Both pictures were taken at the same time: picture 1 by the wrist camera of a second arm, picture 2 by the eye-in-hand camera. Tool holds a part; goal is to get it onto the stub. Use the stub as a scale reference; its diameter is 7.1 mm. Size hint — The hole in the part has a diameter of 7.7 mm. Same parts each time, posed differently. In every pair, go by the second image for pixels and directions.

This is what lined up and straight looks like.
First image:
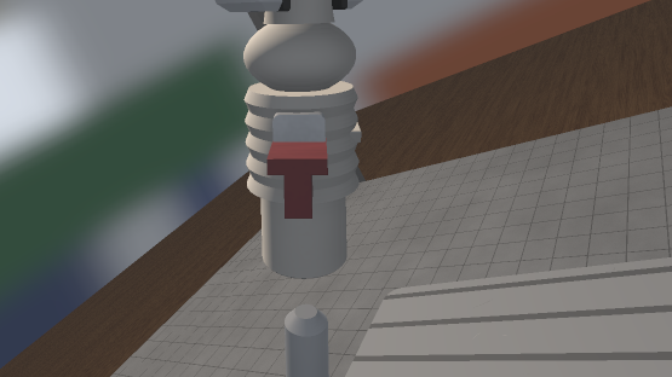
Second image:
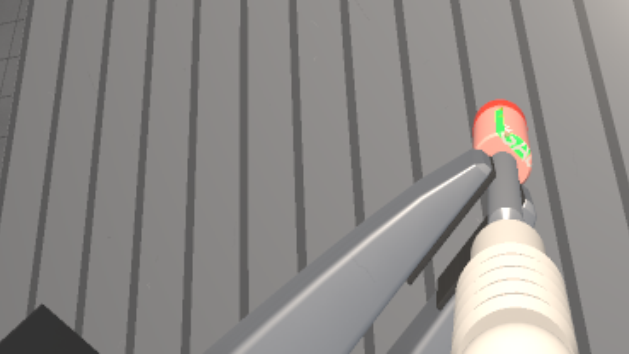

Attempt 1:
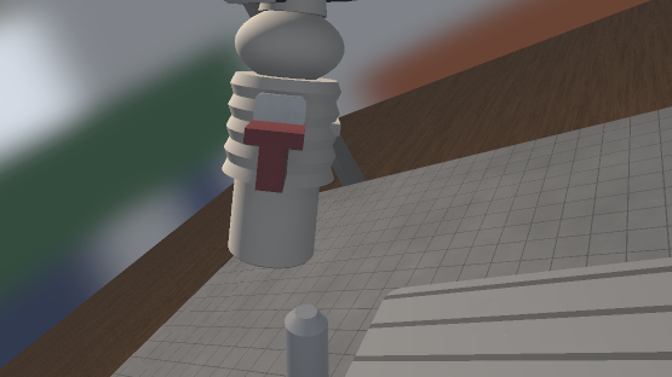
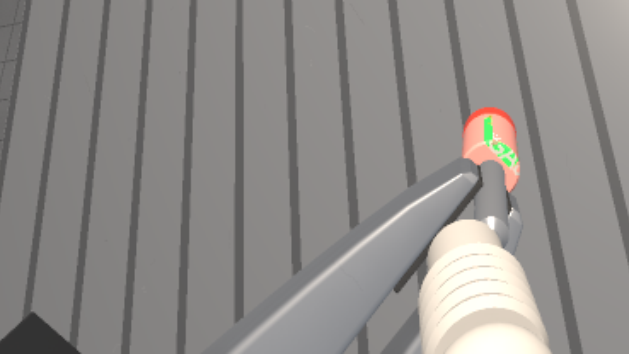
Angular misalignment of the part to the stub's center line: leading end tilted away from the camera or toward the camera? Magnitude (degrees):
0°

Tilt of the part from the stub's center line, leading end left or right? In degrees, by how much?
Left, 9°

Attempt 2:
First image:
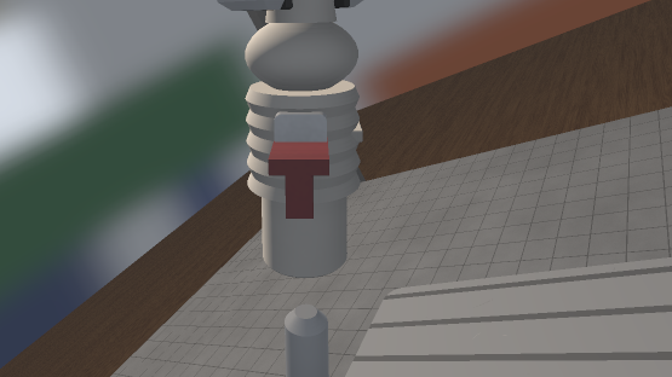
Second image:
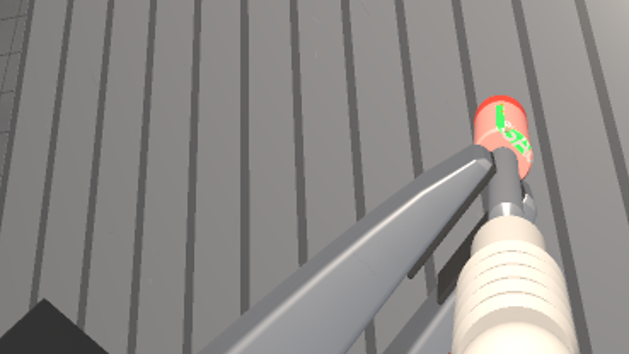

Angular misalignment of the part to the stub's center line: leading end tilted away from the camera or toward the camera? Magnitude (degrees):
Toward, 1°

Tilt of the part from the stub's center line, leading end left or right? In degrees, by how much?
0°

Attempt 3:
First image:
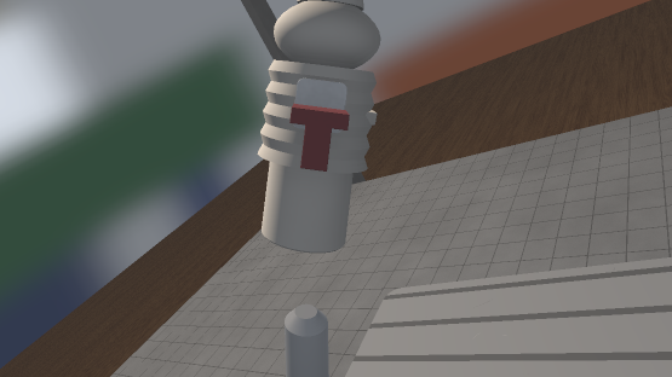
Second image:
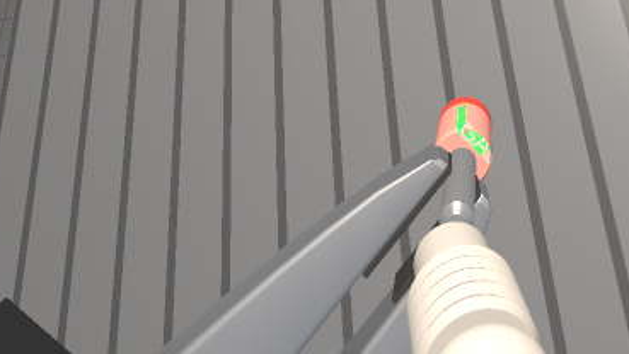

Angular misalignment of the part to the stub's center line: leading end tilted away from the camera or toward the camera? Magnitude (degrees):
Away, 1°

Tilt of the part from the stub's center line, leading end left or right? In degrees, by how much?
Left, 11°
